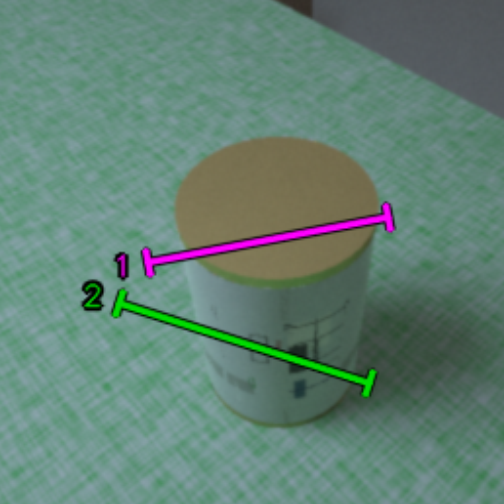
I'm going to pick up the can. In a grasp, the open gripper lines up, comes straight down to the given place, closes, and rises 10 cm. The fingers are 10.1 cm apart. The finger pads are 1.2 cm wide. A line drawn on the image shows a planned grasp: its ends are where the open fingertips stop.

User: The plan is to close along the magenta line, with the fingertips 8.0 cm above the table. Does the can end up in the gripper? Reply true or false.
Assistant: true
